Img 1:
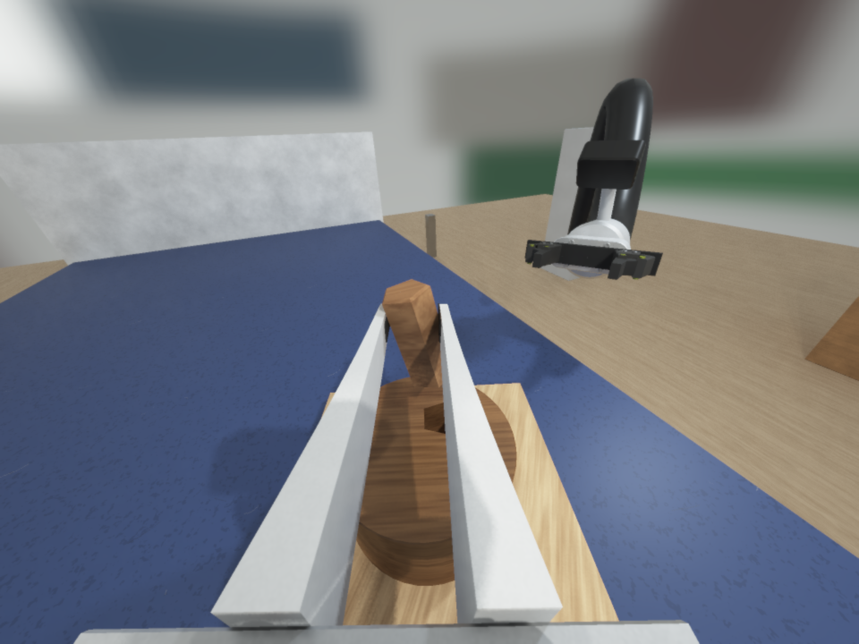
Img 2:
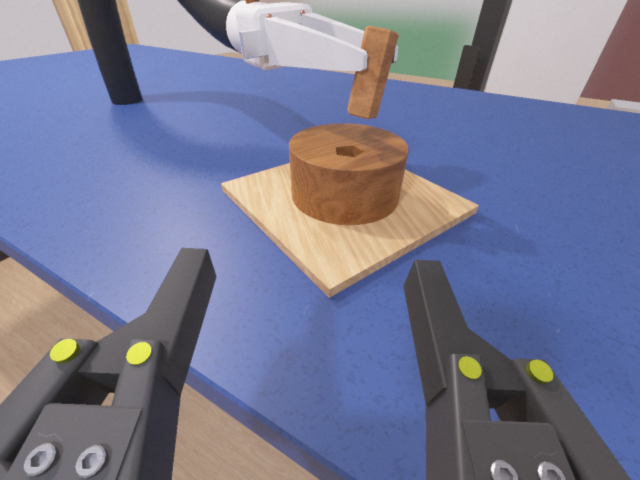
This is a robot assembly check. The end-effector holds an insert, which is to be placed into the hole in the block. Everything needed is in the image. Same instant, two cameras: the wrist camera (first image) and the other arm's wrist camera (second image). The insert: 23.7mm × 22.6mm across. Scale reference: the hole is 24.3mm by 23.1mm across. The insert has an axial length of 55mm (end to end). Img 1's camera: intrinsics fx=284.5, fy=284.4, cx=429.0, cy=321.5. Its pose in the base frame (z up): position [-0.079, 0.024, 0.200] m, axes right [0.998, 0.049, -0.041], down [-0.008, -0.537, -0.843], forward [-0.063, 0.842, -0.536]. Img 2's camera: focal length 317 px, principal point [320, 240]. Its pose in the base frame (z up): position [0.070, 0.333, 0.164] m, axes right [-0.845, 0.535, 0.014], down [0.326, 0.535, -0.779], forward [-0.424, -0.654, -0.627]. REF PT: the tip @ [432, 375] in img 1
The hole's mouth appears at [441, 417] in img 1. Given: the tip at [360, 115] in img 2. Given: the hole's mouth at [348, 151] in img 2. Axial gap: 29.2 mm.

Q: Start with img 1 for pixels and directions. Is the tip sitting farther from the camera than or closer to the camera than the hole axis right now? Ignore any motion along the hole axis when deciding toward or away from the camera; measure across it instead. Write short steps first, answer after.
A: Img 1: tip at [432, 375], hole at [441, 417]
Img 2: tip at [360, 115], hole at [348, 151]
Let g be the gap along the axis, d the offset away from img 1's camera, and s the offset to the right in img 1
s ≈ -4.3 mm
In img 1 it looks 22.8 mm out along the axis: 0.63 g + 0.78 d + 0.01 s = 22.8
In img 2 it looks 26.3 mm out along the axis: 0.92 g - 0.29 d - 0.26 s = 26.3
Solving: g = 29.2 mm, d = 5.7 mm
Final answer: farther

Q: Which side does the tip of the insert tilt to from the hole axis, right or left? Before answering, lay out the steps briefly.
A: Tip at [432, 375]
50 mm back along its center line: [406, 299]
If it were straight, that would be at [428, 296]
The difference has a component of 21.7 px left
At about 2.11 px/mm, that's 21.7 / 2.11 = 10.3 mm
Its rear end leans asin(10.3 / 50) = 12° that way, so its tip points right
Final answer: right

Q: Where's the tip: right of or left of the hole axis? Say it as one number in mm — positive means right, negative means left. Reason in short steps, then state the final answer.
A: Tip at [432, 375], hole at [441, 417]
Gap along the axis ≈ 29.2 mm
Pushed straight in, it lands at [433, 410]
Its miss has a component of 7.0 px left
Scale that way ≈ 1.63 px/mm
Offset = 7.0 / 1.63 = 4.3 mm
Final answer: -4.3
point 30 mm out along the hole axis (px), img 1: [440, 381]
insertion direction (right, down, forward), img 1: [0.04, 0.84, 0.54]
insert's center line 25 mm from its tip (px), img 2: [369, 79]
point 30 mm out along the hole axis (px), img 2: [351, 113]
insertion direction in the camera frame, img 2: [-0.01, 0.78, 0.63]
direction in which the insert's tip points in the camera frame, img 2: [-0.18, 0.83, 0.52]
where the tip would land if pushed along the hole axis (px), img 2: [357, 152]

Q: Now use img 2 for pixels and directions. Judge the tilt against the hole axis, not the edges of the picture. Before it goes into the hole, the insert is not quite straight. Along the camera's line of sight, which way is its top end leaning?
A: Away from the camera
